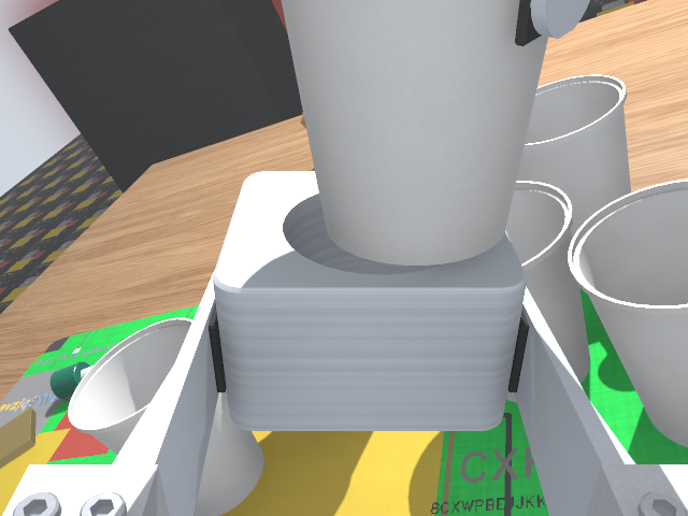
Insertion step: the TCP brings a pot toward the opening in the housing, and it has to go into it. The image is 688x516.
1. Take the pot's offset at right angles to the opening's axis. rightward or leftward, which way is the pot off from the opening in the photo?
rightward

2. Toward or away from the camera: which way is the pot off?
Toward the camera

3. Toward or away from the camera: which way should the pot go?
Away from the camera

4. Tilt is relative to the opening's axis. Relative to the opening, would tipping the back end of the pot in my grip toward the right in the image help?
Yes

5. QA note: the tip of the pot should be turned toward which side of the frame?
Left

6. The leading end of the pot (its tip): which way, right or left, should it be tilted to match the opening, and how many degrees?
Left, 3°

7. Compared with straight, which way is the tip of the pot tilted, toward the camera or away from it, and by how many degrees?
Toward the camera, 2°

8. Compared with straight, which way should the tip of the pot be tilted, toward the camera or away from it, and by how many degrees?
Away from the camera, 2°
